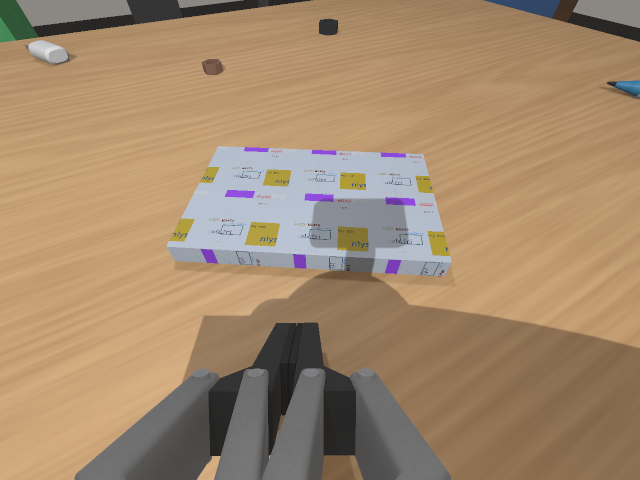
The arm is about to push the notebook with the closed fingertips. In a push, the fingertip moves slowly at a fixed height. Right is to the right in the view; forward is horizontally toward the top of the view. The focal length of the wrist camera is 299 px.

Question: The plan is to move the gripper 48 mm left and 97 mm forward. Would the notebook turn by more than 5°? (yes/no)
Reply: yes
